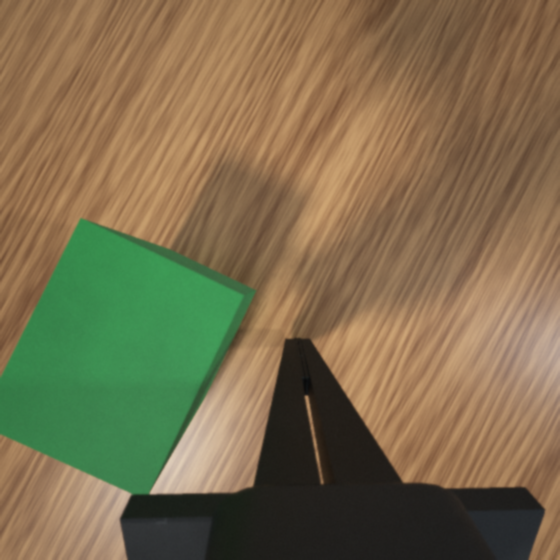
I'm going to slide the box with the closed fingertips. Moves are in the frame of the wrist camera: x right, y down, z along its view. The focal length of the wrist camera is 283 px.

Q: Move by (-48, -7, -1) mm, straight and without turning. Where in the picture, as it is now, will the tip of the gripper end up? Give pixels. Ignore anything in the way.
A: (208, 332)

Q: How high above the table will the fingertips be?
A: 8 mm

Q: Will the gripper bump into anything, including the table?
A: Yes

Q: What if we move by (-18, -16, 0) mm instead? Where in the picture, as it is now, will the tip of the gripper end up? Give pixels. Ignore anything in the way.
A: (263, 316)
